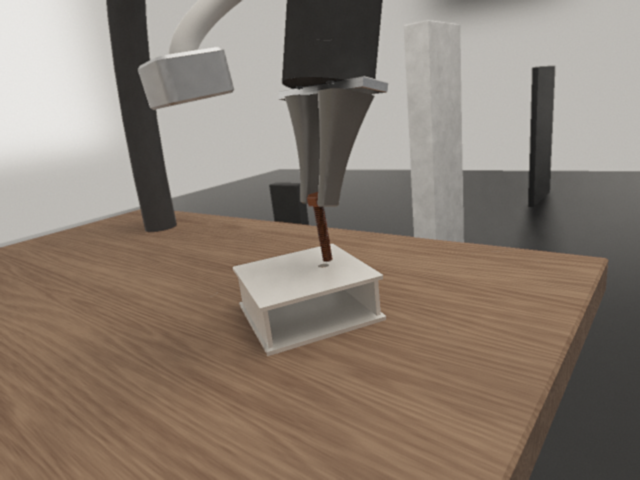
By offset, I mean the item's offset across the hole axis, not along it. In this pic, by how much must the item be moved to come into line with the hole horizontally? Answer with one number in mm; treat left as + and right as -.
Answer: +3.5 mm

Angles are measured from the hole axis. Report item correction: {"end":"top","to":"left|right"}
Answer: {"end":"top","to":"right"}

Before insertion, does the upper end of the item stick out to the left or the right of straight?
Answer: left

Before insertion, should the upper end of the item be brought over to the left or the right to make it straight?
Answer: right

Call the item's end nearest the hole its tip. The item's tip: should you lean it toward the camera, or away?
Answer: toward
